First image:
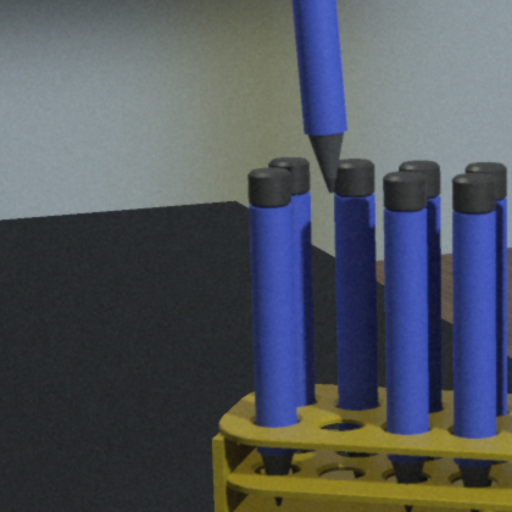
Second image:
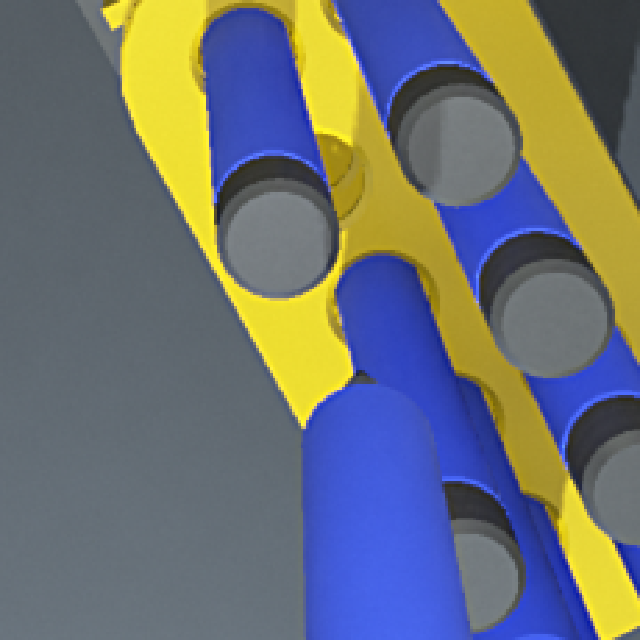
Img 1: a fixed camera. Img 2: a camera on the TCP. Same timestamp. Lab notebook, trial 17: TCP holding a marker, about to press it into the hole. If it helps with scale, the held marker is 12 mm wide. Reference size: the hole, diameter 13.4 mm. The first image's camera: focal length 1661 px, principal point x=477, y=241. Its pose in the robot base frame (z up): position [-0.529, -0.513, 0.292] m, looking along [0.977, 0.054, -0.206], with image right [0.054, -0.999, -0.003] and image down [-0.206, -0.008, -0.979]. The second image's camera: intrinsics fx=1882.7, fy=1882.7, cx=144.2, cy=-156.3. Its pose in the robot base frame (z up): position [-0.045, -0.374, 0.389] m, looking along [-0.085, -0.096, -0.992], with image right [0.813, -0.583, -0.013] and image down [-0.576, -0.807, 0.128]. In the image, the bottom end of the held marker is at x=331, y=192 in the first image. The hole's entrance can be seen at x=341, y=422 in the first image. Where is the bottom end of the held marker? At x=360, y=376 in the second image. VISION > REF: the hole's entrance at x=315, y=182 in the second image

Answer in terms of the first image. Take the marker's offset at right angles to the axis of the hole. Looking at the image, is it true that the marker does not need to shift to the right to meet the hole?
No
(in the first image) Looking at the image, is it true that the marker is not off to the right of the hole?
Yes
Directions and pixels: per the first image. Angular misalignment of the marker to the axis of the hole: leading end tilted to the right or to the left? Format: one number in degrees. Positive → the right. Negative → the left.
4
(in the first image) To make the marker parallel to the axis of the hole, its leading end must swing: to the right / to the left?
left
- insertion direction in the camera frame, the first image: [0.00, 0.98, 0.21]
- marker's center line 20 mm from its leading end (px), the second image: x=369, y=460
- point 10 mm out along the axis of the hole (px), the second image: x=321, y=206
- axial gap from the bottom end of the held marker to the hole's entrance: 67 mm
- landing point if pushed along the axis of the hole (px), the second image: x=310, y=172
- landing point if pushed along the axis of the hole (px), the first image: x=336, y=422
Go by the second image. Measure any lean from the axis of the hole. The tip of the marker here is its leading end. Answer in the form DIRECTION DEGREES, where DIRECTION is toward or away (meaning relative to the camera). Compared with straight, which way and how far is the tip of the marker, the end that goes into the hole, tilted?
away 3
